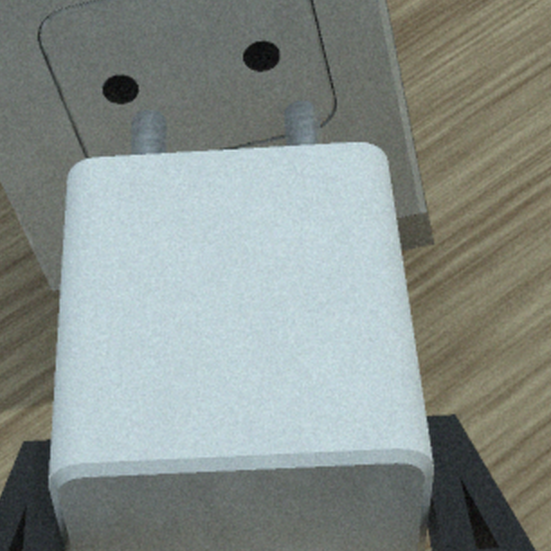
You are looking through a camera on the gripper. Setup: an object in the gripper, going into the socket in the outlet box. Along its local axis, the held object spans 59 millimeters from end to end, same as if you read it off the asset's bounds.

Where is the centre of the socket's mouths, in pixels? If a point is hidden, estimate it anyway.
[190, 73]

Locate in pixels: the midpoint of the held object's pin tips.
[225, 115]

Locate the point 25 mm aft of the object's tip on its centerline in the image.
[231, 264]

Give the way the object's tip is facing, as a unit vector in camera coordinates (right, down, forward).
[0.00, -0.76, 0.65]

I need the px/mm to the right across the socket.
7.7

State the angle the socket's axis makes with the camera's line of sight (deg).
36

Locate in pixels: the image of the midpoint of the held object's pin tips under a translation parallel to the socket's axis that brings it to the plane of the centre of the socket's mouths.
[221, 68]

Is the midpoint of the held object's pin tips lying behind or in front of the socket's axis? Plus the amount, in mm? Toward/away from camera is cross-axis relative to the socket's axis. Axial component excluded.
0 mm

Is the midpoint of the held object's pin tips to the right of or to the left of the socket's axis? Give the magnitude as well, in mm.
4 mm right

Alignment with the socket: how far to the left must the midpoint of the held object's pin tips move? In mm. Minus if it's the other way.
4

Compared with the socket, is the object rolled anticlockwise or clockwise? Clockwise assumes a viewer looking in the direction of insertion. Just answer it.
clockwise

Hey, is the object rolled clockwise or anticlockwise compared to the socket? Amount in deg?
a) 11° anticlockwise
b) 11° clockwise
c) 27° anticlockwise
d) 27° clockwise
b

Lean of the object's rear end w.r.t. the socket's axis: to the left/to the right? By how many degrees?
1° left

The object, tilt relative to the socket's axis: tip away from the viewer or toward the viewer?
toward

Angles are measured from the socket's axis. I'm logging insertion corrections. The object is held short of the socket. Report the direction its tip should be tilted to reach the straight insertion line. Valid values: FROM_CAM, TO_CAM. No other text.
FROM_CAM
